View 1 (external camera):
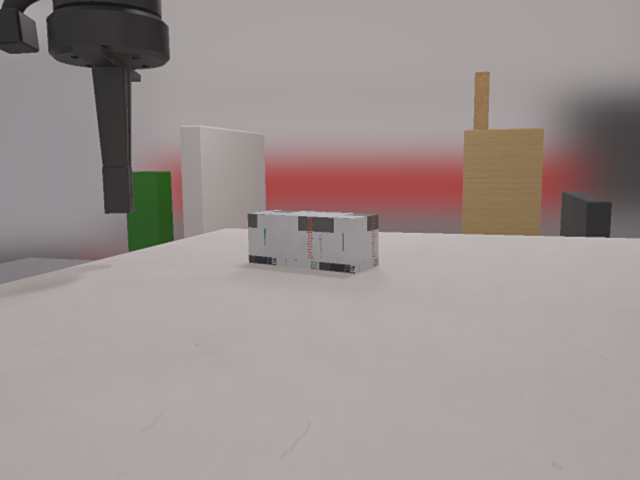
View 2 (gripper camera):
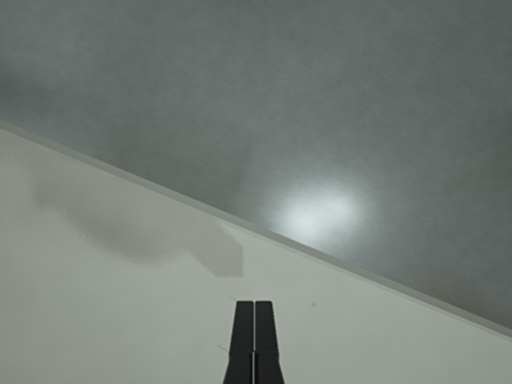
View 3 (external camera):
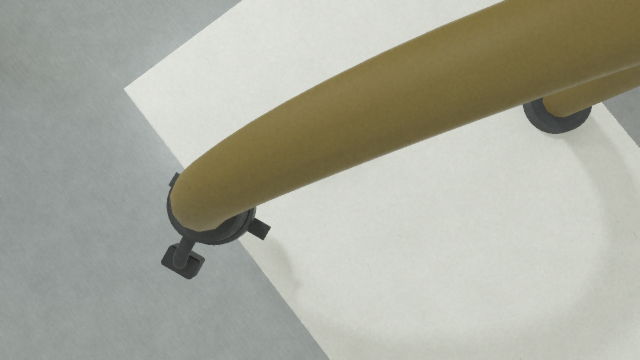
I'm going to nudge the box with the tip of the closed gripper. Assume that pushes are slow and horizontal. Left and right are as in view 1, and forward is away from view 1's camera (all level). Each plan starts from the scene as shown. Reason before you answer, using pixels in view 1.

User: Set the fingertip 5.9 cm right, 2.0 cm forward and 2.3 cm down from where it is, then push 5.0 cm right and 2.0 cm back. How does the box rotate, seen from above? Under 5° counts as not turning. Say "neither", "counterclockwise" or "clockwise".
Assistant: Center of mass: [311, 239]
Path: [206, 238] to [267, 241]
The line of the push goes through the center of mass.
That leaves almost no lever to turn it.
Answer: neither

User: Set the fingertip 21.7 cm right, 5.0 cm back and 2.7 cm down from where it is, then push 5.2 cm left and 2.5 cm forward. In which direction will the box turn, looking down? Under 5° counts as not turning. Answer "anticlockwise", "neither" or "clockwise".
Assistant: Center of mass: [311, 239]
Path: [422, 256] to [343, 251]
Looking along the push, its line passes 0.2 cm left of the center of mass.
That leaves almost no lever to turn it.
Answer: neither

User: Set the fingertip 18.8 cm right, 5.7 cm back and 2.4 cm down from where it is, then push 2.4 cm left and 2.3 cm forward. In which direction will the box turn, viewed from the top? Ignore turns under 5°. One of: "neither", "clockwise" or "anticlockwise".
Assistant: Center of mass: [311, 239]
Path: [380, 254] to [342, 249]
The line of the push goes through the center of mass.
That leaves almost no lever to turn it.
Answer: neither

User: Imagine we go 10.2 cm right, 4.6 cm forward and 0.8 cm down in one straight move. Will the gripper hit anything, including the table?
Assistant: Path of the gripper's tip: [119, 212] to [262, 216]
Height above the table: 3.8 cm to 3.0 cm
Nothing is in the way.
Answer: No.

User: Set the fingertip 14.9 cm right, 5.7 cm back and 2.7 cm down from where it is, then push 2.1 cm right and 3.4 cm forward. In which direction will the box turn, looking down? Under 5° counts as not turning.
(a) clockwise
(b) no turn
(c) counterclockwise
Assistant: Center of mass: [311, 239]
Path: [320, 259] to [350, 250]
Looking along the push, its line passes 2.8 cm right of the center of mass.
Pushing on the right turns it counterclockwise.
Answer: c

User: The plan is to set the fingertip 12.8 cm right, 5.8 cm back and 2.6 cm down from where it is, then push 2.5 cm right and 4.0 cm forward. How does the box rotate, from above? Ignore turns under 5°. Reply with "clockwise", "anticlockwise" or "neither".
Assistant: Center of mass: [311, 239]
Path: [287, 258] to [325, 248]
Looking along the push, its line passes 1.1 cm right of the center of mass.
Pushing on the right turns it counterclockwise.
Answer: anticlockwise
